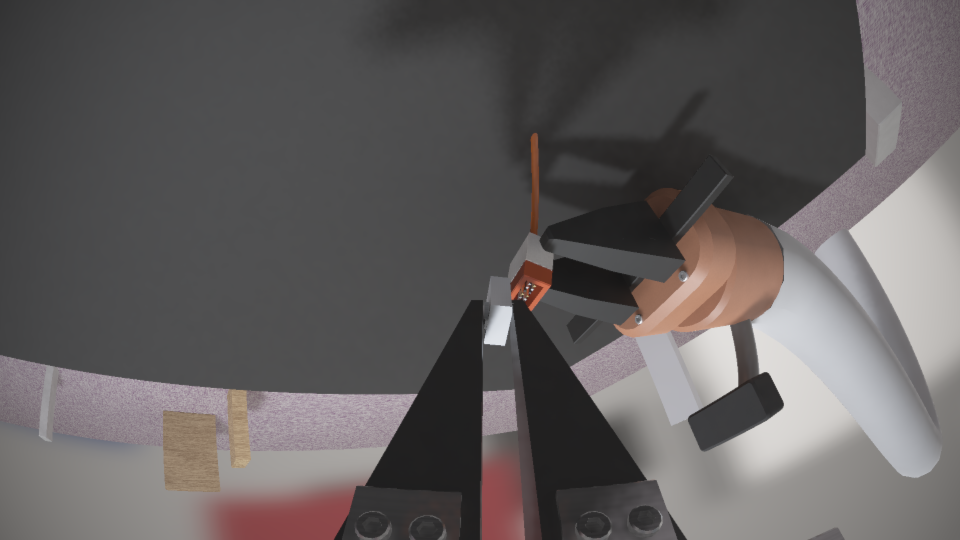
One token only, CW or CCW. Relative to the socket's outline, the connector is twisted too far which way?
CCW
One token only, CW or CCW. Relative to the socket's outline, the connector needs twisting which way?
CW
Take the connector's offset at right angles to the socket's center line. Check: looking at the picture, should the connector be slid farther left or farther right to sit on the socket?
Farther right
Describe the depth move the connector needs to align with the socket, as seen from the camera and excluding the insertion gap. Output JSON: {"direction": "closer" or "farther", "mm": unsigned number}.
{"direction": "farther", "mm": 2.5}
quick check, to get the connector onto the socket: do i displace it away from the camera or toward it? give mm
away from the camera, 2.5 mm
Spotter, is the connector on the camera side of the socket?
Yes
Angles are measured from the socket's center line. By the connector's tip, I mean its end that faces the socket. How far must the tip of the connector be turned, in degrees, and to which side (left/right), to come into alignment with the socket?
9 degrees, right
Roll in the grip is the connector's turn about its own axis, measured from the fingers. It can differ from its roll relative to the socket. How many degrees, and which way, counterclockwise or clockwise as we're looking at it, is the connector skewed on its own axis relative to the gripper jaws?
8 degrees clockwise
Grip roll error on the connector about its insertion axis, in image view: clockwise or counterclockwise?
clockwise
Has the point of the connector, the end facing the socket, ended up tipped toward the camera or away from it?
Away from it
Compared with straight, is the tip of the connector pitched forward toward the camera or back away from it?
The tip is pitched back away from the camera.
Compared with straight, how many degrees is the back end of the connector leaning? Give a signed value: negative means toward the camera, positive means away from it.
-12°
